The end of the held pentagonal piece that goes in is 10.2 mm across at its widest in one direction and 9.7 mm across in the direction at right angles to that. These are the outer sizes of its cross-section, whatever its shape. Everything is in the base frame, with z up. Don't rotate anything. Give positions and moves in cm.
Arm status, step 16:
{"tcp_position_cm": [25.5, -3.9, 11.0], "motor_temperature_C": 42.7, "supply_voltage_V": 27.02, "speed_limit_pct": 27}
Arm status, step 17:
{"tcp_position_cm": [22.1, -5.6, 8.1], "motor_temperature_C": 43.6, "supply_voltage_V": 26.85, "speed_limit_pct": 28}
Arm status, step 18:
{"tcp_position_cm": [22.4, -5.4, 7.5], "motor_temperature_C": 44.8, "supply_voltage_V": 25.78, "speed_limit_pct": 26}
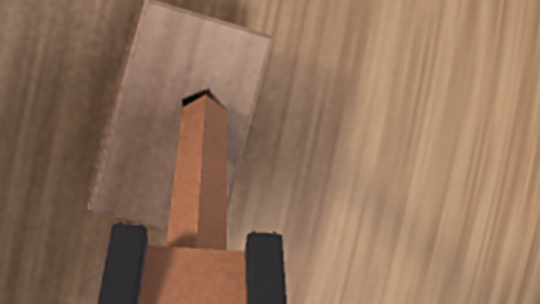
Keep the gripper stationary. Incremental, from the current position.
[0.0, 0.0, 0.0]
